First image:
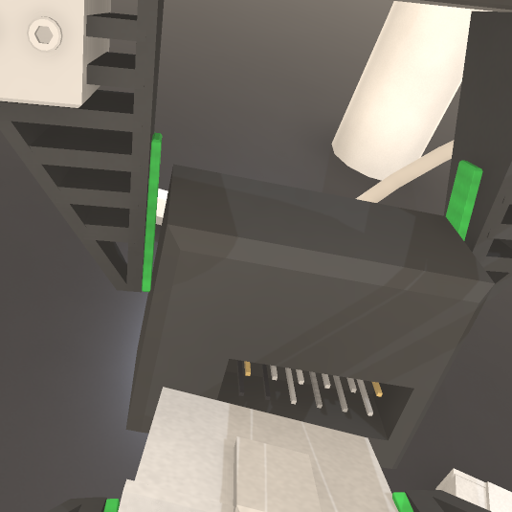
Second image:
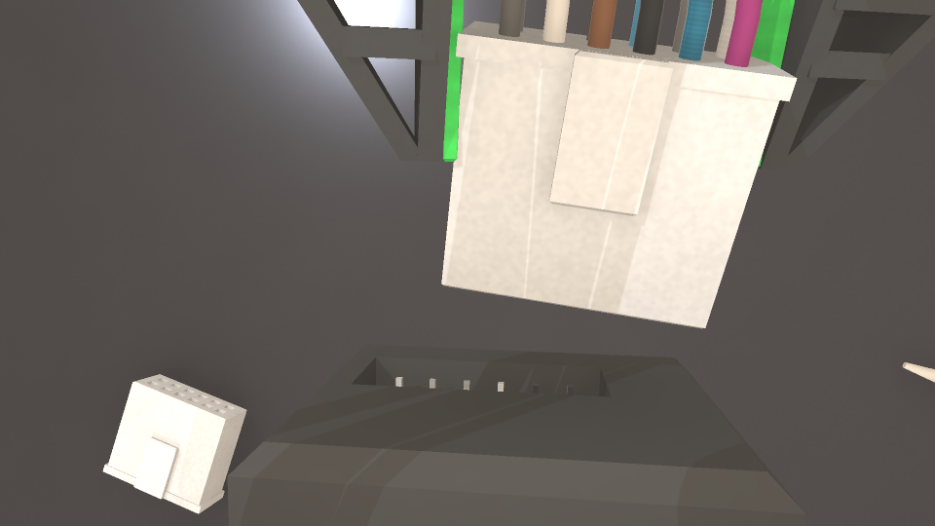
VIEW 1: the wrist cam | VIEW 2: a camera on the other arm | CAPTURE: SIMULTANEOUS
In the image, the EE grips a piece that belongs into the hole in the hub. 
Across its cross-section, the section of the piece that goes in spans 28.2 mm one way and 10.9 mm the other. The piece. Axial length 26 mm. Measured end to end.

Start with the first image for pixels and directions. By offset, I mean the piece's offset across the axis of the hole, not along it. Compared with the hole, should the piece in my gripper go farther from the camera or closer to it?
It should go farther from the camera.

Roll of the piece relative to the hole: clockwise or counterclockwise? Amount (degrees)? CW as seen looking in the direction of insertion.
clockwise, 1°

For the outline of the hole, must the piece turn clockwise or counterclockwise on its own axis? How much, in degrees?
counterclockwise, 1°

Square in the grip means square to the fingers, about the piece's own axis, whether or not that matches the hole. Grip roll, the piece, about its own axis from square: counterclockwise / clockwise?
clockwise

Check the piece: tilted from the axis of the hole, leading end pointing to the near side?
no

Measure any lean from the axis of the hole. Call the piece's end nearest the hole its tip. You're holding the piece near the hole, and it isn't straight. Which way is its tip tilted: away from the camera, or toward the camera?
away
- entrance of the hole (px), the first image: (312, 401)
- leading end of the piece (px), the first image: (255, 447)
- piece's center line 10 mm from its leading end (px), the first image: (257, 488)
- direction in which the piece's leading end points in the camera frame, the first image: [0.06, -0.18, 0.98]
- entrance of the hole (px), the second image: (482, 375)
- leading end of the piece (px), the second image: (570, 284)
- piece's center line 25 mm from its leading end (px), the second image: (616, 59)
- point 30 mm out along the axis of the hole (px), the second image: (487, 117)
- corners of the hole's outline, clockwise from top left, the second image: (375, 357), (600, 367), (611, 397), (351, 384)
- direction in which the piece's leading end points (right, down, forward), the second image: [-0.11, 0.89, 0.45]
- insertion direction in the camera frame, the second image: [-0.02, 0.99, 0.12]
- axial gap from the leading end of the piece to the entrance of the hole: 11 mm
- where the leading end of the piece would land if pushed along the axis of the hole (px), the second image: (567, 379)
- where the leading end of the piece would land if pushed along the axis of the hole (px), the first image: (249, 390)

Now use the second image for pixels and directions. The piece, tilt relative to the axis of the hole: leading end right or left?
left

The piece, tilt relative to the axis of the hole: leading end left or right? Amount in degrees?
left, 7°

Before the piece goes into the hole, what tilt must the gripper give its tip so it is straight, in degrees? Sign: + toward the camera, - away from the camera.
+19°

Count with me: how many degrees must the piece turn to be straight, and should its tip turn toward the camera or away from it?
19 degrees, toward the camera.
